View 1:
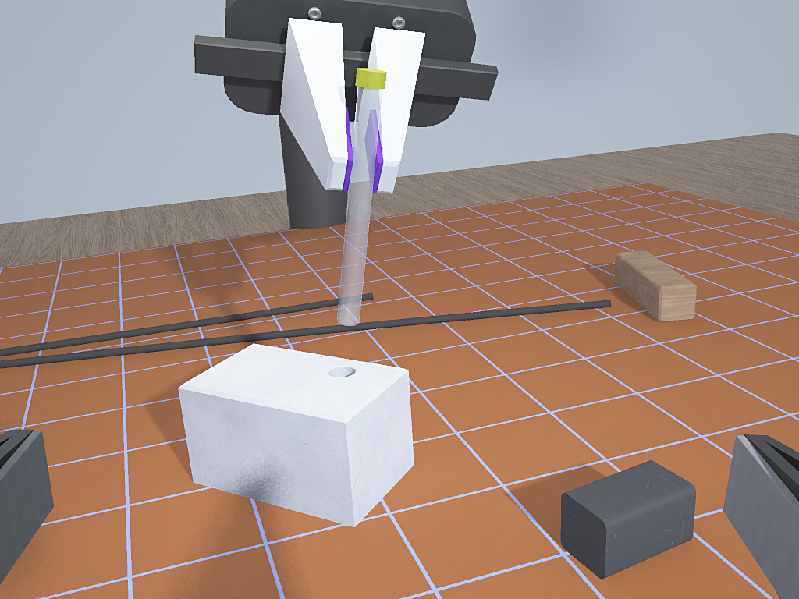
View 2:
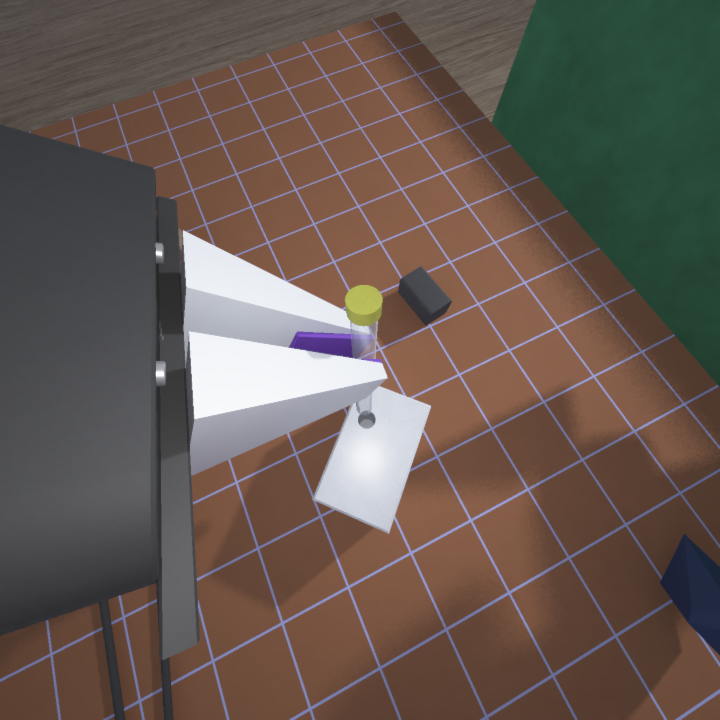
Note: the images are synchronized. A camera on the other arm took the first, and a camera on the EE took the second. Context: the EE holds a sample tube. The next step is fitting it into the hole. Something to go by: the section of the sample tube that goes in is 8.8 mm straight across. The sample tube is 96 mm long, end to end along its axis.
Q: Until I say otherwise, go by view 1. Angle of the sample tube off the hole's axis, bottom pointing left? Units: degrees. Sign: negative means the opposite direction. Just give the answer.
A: 9
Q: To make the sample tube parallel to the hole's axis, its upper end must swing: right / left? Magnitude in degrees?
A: 9° left
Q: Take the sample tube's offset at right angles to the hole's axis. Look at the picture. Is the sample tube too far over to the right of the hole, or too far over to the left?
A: right
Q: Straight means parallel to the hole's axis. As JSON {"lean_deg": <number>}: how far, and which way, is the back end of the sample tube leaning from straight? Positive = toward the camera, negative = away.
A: {"lean_deg": 3}
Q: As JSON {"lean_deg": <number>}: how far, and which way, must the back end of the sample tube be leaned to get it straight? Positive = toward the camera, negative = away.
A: {"lean_deg": -3}
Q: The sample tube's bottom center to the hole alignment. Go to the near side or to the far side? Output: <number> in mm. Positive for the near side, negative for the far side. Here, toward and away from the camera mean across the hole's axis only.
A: 0.4
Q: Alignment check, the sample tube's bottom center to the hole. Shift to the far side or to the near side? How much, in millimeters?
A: 0.4 mm to the near side
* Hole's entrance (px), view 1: (342, 371)
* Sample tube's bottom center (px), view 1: (348, 322)
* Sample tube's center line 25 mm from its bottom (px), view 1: (353, 261)
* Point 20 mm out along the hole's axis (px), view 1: (337, 324)
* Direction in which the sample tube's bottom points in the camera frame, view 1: [-0.11, 0.93, 0.35]
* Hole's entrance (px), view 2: (366, 419)
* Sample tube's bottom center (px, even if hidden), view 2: (364, 408)
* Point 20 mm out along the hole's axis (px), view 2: (366, 415)
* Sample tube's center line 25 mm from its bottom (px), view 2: (364, 392)
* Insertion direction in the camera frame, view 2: [0.03, 0.30, 0.95]
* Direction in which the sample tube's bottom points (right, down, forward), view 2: [0.01, 0.45, 0.89]
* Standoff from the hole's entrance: 20.6 mm
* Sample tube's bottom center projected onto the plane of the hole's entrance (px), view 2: (364, 413)
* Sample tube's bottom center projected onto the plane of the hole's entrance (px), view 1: (352, 370)
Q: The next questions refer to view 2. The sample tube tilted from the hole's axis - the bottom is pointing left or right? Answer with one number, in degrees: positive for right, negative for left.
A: -1
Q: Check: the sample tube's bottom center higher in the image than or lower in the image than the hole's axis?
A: Higher
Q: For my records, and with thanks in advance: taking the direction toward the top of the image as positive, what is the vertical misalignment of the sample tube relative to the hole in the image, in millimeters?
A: +3.9 mm
